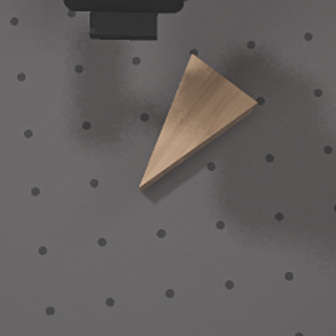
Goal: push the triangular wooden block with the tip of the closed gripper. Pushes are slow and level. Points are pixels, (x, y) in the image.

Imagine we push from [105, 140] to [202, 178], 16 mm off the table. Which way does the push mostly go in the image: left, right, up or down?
right

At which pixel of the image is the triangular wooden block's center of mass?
[195, 119]

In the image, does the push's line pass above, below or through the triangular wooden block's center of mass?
Below it

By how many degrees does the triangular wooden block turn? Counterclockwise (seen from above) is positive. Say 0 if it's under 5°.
47
